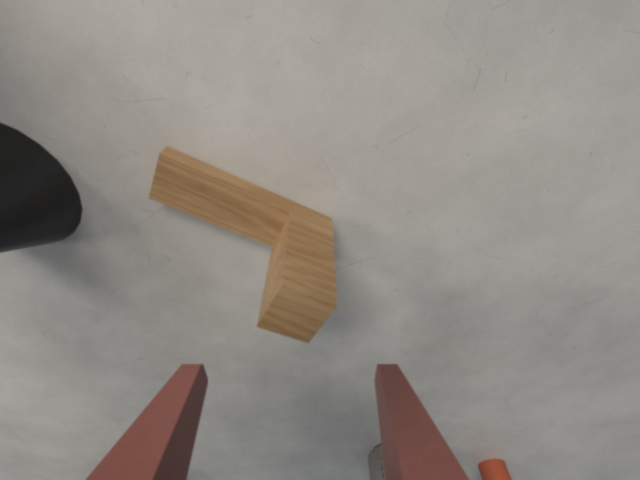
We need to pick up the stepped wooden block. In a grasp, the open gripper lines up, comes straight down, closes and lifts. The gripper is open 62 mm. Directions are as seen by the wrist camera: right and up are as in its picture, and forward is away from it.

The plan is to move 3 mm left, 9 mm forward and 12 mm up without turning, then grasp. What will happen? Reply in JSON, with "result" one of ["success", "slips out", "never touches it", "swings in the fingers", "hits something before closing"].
{"result": "never touches it"}
